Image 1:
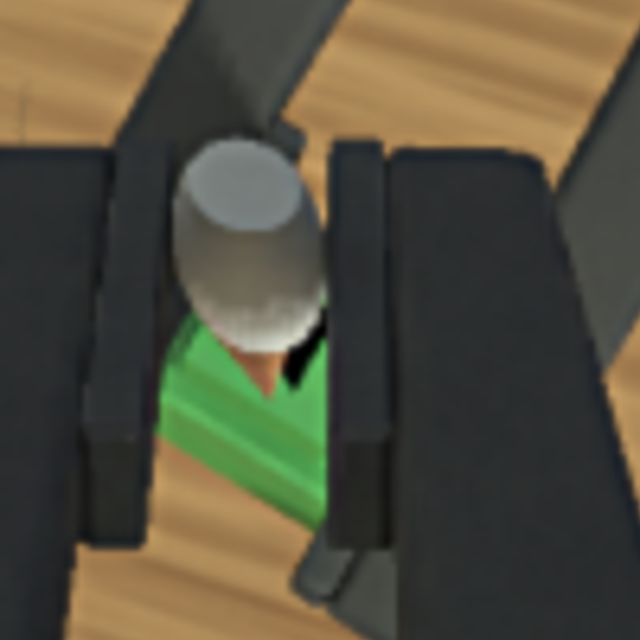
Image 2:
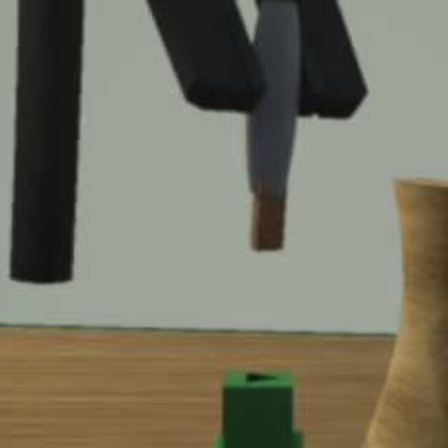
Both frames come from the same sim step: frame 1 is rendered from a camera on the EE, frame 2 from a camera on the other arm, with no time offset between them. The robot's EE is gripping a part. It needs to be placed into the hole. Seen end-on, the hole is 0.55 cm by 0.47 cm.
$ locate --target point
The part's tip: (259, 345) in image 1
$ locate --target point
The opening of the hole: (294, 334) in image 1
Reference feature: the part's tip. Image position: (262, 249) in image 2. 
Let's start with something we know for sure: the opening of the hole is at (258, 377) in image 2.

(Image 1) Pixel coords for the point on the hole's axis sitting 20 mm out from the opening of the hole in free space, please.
(310, 271)
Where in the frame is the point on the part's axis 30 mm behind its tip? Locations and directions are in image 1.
(245, 198)
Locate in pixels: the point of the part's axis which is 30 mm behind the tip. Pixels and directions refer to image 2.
(277, 19)
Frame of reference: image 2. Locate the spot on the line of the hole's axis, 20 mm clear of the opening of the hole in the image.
(258, 225)
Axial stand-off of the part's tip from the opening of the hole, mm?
16.4 mm
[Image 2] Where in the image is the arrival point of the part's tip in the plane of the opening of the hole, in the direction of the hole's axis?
(263, 370)
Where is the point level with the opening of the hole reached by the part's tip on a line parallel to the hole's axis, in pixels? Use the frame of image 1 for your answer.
(250, 390)
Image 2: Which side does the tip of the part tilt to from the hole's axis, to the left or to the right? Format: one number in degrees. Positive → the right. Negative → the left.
-4
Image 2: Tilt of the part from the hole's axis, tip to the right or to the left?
Left
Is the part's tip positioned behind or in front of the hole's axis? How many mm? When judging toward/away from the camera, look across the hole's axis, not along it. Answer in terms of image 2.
Behind, 3.7 mm
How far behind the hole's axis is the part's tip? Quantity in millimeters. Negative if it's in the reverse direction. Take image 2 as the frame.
3.7
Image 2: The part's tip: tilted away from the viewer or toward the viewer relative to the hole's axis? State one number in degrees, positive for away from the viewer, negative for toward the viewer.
1
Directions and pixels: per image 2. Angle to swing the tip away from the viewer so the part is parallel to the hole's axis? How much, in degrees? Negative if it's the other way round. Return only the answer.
-1
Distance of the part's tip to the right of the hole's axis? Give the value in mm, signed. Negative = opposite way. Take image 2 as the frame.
0.6
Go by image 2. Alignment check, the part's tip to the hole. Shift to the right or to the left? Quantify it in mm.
Left, 0.6 mm
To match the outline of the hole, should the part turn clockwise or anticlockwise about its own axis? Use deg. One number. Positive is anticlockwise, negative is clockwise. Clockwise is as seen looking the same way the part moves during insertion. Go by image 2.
-12
